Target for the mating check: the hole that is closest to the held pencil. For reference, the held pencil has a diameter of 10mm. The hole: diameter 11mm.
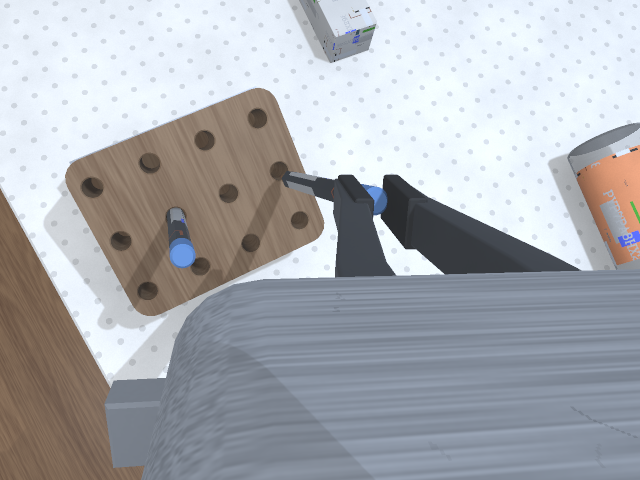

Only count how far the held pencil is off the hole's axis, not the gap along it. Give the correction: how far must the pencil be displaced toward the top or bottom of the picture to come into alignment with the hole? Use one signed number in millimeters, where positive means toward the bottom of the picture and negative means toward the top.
-3.2 mm
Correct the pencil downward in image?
No
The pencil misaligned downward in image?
Yes
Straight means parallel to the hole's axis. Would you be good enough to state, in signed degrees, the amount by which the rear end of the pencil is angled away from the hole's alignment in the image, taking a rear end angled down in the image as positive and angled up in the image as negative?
-2°
